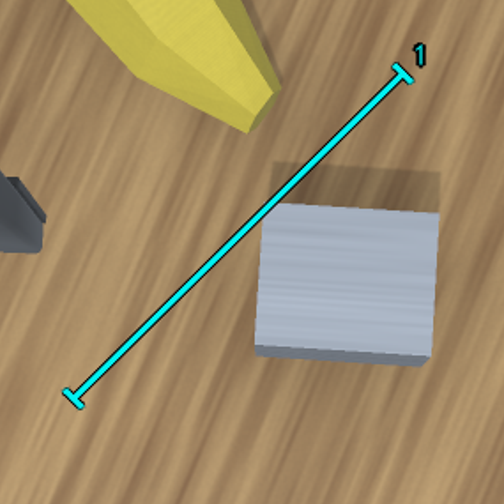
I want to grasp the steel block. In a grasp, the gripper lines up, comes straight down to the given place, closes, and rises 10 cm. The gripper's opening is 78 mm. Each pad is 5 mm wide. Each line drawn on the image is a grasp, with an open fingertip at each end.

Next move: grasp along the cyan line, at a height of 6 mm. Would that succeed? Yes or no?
No
